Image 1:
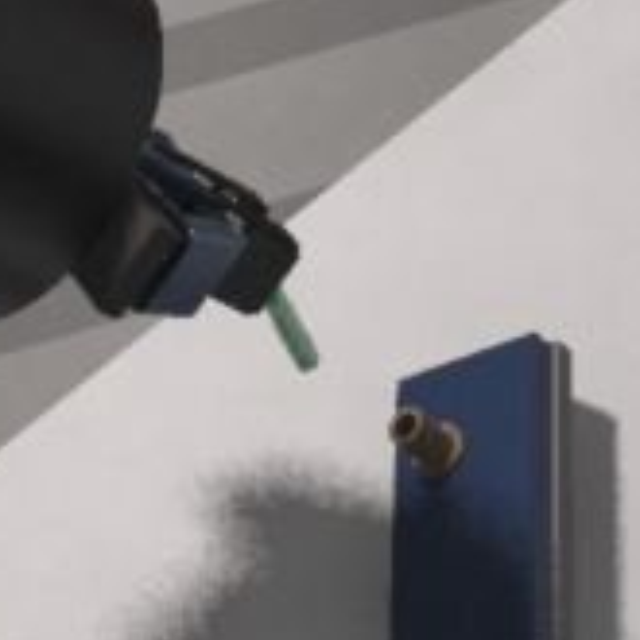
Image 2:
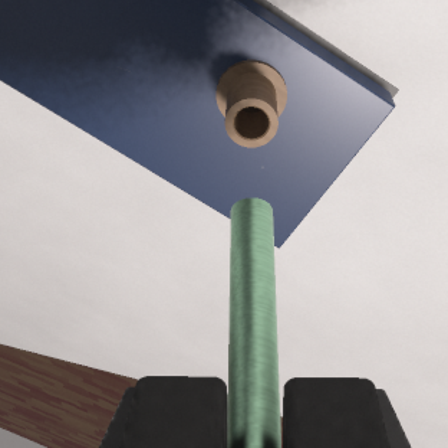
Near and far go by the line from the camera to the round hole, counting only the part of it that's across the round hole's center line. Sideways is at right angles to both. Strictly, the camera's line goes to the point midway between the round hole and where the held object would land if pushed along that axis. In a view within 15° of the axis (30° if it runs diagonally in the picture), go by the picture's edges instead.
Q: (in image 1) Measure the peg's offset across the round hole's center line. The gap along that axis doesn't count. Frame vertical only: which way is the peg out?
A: Toward the bottom
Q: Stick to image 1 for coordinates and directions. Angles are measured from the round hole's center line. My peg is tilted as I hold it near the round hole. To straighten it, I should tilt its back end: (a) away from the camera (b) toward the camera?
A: a
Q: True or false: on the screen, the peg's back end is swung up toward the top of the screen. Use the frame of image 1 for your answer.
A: True
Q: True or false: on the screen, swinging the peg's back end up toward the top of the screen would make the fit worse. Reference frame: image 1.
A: True
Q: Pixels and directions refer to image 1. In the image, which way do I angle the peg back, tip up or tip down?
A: Tip up
